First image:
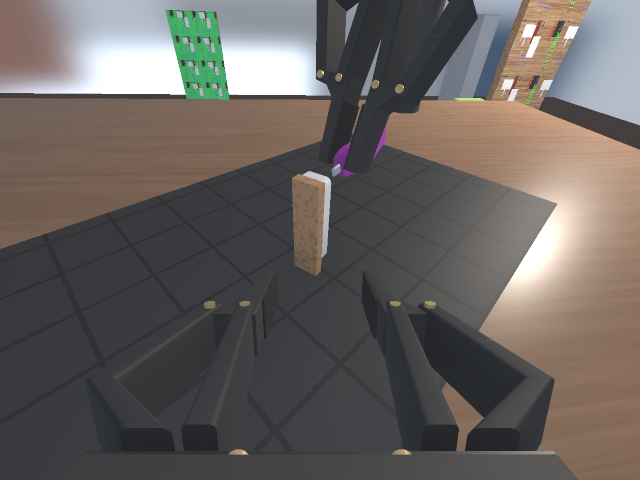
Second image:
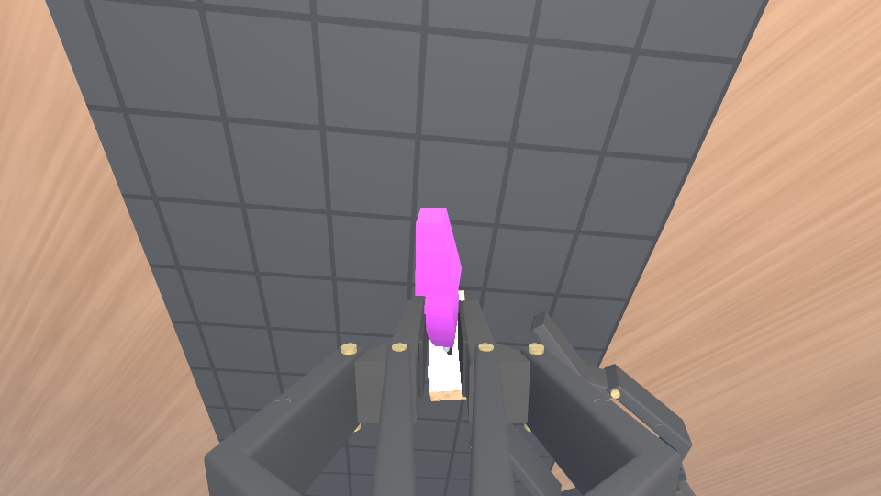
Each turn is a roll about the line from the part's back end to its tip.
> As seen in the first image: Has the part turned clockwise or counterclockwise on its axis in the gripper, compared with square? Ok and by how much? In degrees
Counterclockwise, 8°

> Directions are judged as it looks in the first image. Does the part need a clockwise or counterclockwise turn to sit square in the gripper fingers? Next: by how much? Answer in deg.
Clockwise, 8°

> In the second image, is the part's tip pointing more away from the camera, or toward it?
Away

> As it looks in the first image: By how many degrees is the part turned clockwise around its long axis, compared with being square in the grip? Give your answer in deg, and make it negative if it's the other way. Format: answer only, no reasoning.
-8
